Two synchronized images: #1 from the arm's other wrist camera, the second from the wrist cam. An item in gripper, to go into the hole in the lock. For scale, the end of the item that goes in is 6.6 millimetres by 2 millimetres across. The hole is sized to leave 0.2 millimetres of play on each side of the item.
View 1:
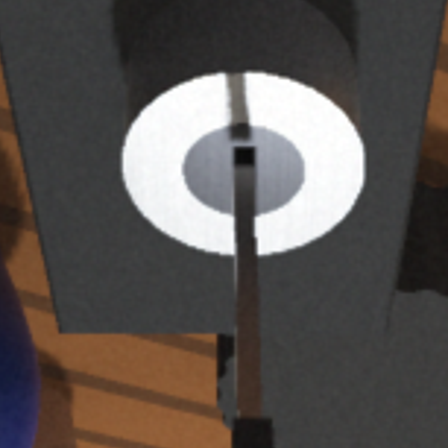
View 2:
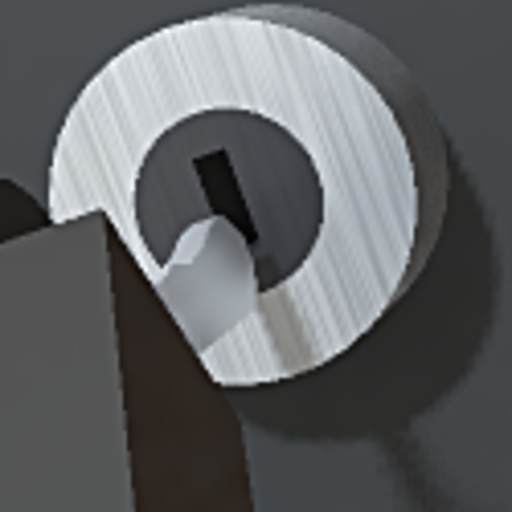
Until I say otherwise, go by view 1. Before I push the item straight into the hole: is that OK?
Not yet. Move the item 3.2 mm away from the camera. Then slide it straight in.
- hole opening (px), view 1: (244, 172)
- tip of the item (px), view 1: (243, 173)
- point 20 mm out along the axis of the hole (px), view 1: (247, 329)
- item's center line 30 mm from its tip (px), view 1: (249, 430)
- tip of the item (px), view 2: (234, 257)
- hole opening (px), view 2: (227, 203)
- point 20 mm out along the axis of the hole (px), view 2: (143, 251)
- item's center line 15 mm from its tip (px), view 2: (173, 299)
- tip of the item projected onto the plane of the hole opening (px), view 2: (247, 248)
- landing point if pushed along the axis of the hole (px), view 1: (242, 147)
